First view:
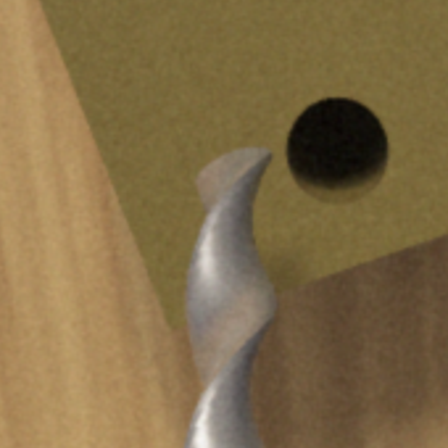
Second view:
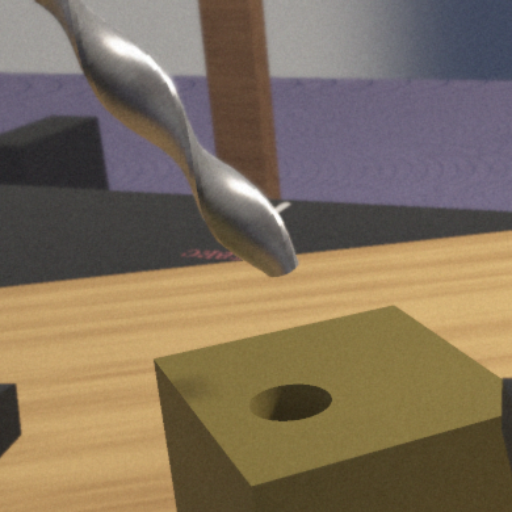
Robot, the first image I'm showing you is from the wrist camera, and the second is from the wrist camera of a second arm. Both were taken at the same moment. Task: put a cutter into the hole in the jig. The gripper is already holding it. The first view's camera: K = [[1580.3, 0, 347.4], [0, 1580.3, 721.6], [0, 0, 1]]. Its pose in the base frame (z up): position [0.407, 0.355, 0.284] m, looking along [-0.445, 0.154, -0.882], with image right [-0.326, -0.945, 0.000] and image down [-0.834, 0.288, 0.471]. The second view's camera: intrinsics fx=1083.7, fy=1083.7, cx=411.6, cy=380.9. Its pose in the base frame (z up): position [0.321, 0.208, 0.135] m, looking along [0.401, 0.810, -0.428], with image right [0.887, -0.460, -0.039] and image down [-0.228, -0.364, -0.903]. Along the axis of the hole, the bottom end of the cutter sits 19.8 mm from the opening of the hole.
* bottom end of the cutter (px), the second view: (282, 267)

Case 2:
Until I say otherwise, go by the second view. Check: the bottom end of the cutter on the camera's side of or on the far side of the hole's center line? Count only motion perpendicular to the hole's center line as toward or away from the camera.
far side

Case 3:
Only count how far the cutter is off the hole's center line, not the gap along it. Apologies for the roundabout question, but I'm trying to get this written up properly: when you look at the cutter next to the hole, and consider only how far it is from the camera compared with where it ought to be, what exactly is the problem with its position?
It's too far from the camera

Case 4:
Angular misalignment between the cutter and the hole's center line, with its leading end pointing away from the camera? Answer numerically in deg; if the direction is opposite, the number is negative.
1.8
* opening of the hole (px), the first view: (337, 151)
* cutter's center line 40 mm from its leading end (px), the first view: (230, 412)
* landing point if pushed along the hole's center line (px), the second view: (291, 370)
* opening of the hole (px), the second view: (290, 402)
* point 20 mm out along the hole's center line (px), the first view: (336, 175)
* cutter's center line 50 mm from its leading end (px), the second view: (82, 26)
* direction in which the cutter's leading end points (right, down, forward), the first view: [-0.02, -0.87, 0.49]

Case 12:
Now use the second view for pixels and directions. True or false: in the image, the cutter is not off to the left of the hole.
True

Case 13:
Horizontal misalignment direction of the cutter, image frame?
right
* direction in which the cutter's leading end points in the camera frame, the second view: [0.56, 0.70, 0.44]
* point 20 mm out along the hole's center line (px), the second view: (280, 292)
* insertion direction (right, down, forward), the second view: [0.04, 0.90, 0.43]

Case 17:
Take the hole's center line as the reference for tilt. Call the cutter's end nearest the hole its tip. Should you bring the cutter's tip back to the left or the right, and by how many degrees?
The left, 32.6°
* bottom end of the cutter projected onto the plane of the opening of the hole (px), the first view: (243, 145)
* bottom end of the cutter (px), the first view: (234, 168)

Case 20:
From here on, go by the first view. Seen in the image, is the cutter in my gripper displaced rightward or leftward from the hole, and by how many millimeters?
Leftward, 13.1 mm

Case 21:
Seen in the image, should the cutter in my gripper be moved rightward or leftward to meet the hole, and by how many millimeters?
Rightward, 13.1 mm
